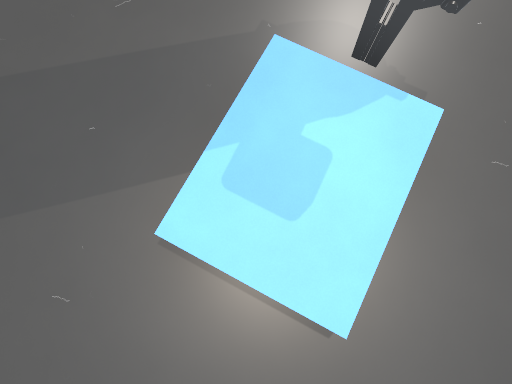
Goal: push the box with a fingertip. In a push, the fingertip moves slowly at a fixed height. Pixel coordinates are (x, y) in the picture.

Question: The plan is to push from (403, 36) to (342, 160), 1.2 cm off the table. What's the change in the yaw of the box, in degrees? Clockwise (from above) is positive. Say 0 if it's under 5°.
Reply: 6
